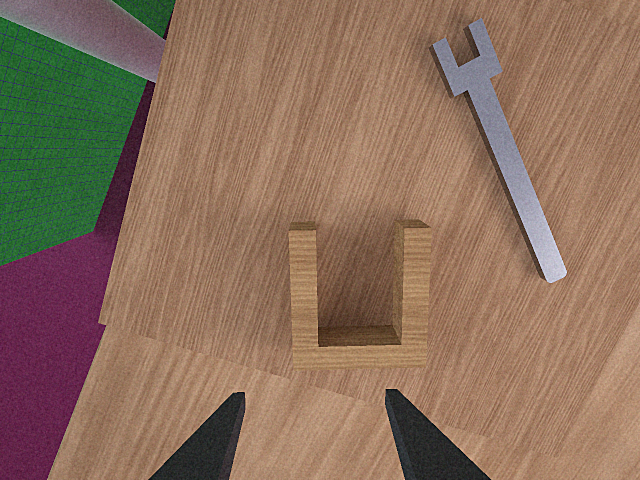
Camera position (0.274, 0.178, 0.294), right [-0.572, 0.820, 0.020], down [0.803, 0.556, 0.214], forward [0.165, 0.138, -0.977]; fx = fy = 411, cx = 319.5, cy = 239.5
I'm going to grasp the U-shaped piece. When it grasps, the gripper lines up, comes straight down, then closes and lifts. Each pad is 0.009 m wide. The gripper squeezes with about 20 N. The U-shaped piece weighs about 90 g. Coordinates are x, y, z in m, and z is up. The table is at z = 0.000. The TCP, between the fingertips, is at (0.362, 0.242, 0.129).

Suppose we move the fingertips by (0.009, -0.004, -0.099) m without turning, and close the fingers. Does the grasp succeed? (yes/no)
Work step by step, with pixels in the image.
Open fingertips: (255, 321) and (347, 319)
Their height above the table: 0.030 m
Way in: clear.
The fingers overlap it by 0.003 m from their tips.
Width at the pads: 0.017 m
Once gripped, the pads press on it head-on.
Weight: about 90 g
Center of mass: (357, 305), 0.037 m horizontally from the middle of where it's gripped
The pads can hold that.
Answer: yes

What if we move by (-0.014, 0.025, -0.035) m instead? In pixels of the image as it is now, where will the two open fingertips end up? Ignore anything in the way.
(309, 364) and (426, 362)

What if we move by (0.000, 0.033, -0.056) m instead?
(307, 371) and (412, 369)

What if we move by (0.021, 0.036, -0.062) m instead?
(292, 394) and (394, 391)

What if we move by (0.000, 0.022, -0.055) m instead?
(292, 363) and (399, 361)
